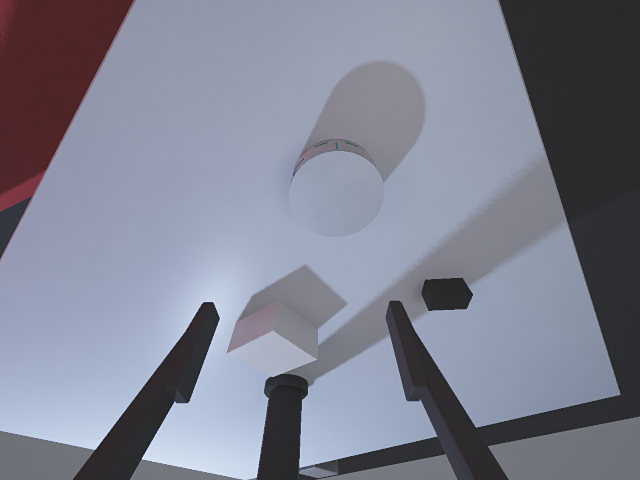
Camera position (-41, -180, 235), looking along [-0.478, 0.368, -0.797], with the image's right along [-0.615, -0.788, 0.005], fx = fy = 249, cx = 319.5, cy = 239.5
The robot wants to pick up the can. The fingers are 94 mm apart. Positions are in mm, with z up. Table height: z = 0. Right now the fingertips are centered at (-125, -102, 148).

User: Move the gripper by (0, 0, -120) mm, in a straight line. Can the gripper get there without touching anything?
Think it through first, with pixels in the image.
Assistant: Path of the gripper's tip: (302, 309) to (308, 204)
Height above the table: 148 mm to 28 mm
After 114 mm, a finger hits the can at (359, 213).
Answer: No

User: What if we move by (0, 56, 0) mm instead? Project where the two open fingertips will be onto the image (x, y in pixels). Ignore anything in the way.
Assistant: (161, 344) and (309, 343)

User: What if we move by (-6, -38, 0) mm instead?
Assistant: (275, 287) and (459, 285)
